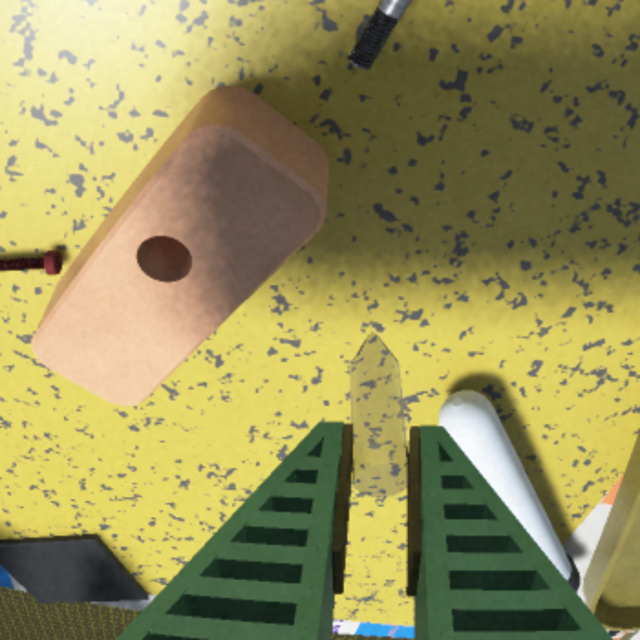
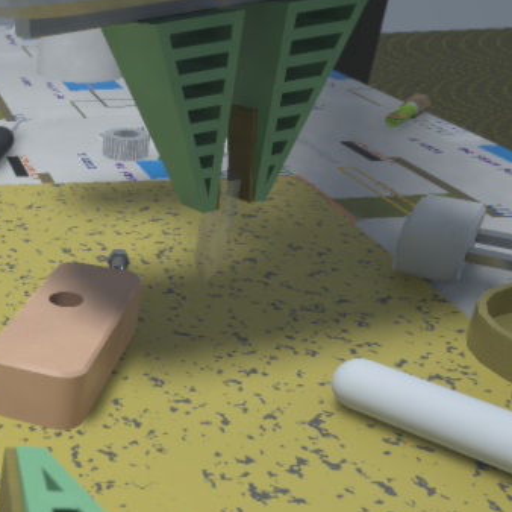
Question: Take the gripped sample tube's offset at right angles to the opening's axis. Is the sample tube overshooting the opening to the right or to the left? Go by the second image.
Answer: right
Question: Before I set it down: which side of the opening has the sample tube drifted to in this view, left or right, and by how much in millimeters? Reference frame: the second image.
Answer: Right, 43 millimeters
